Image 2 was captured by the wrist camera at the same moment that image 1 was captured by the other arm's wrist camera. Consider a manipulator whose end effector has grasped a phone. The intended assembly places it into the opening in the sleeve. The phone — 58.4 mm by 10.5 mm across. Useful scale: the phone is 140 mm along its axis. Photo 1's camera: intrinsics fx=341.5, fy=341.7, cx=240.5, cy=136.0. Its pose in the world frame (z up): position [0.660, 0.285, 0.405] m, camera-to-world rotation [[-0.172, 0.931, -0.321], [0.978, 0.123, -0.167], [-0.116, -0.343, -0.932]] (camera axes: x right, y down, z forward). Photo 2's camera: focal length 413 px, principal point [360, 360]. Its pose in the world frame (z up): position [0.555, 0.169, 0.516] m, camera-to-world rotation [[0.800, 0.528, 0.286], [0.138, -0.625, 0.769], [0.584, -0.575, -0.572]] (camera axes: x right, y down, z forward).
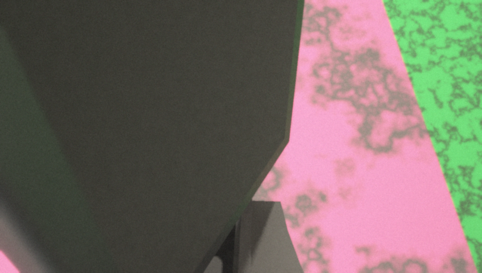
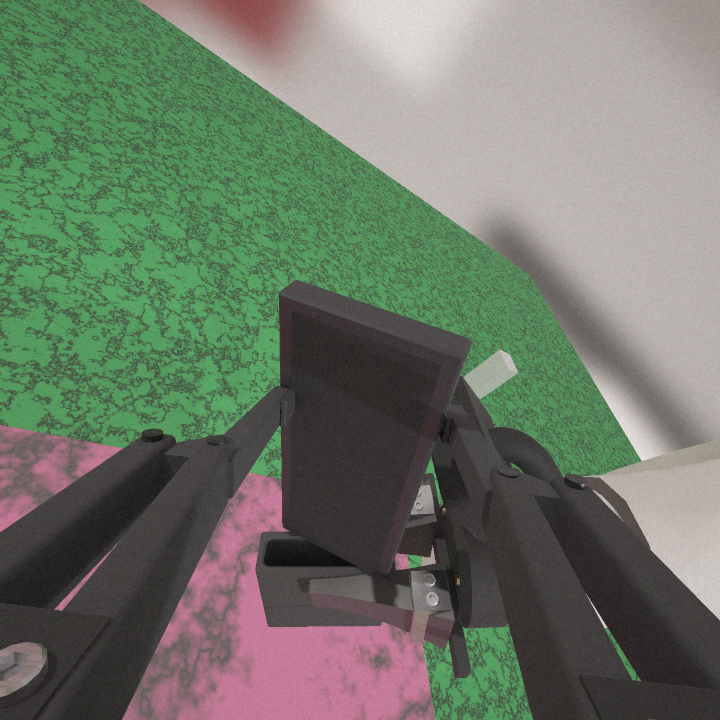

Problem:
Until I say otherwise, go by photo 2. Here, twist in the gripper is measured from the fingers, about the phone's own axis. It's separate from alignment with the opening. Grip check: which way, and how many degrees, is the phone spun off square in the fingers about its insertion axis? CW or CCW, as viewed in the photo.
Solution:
CW 20°
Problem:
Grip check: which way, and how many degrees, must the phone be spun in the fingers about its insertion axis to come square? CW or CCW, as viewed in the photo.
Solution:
CCW 20°
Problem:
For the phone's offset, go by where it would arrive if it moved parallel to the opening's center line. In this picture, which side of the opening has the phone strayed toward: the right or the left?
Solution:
It has strayed toward the right.
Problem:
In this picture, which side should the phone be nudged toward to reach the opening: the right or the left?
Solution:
It should be nudged toward the left.
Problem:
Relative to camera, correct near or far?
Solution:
Near
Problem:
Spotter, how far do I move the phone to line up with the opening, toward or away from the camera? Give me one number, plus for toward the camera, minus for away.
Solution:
+2.3 mm
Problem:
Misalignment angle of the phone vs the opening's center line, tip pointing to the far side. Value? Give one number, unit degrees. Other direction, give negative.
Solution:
0
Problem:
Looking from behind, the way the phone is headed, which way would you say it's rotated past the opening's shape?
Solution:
Clockwise.
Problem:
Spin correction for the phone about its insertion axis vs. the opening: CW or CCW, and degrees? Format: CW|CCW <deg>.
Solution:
CCW 26
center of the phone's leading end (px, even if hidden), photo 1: [212, 217]
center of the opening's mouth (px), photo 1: [205, 207]
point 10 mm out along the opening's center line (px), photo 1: [201, 174]
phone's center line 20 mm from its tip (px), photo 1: [204, 144]
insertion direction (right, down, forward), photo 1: [0.00, 0.79, 0.61]
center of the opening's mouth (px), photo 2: [326, 551]
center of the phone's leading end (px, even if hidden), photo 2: [336, 544]
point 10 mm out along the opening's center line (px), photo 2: [327, 541]
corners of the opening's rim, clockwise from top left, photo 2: [266, 537], [386, 538], [388, 565], [262, 565]
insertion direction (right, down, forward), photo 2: [-0.06, 0.77, 0.64]
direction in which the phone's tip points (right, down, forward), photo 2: [-0.11, 0.76, 0.63]
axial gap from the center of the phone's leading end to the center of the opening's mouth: 2.6 mm
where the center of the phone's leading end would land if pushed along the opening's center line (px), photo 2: [336, 547]
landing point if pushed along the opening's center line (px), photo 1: [212, 225]
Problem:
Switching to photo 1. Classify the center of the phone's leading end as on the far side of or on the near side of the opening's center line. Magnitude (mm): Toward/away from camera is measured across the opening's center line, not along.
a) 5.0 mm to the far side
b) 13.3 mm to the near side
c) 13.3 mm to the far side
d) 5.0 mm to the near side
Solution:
d
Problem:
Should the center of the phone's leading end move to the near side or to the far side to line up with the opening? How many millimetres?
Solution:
5.0 mm to the far side
